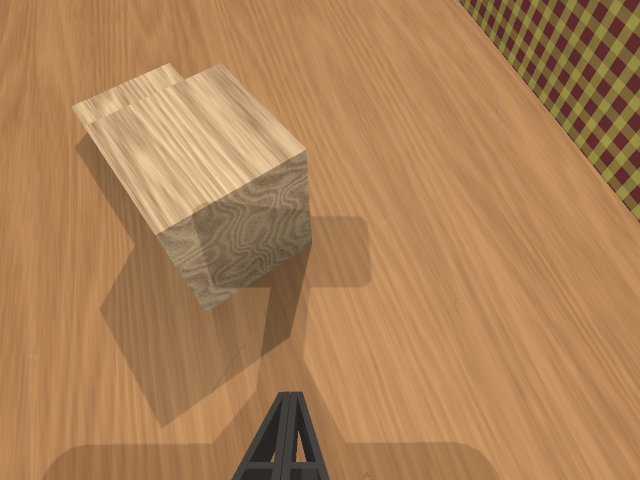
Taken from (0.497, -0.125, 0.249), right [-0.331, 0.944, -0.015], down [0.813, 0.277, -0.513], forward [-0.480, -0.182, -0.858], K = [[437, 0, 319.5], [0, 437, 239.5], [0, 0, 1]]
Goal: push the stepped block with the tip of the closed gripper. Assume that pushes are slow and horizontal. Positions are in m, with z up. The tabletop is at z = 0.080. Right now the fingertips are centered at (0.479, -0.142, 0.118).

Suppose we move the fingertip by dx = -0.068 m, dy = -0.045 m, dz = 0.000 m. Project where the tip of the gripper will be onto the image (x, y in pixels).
(245, 185)

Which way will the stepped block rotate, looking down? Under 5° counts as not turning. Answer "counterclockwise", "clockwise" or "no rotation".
counterclockwise
